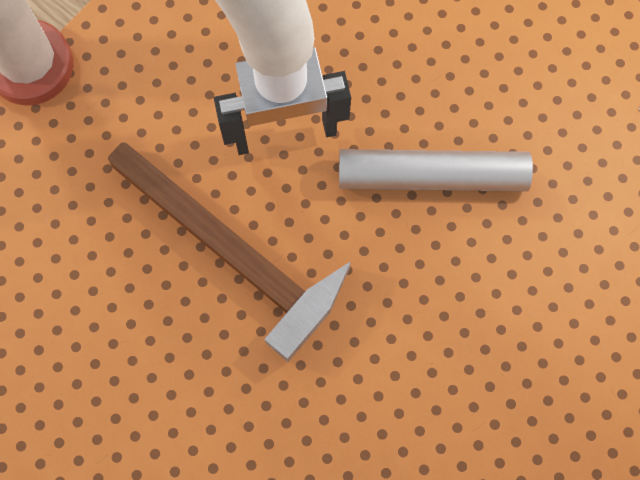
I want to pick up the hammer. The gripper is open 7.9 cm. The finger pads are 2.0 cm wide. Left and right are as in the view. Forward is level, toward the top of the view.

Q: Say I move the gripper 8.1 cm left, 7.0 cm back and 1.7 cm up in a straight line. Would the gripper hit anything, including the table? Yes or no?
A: No
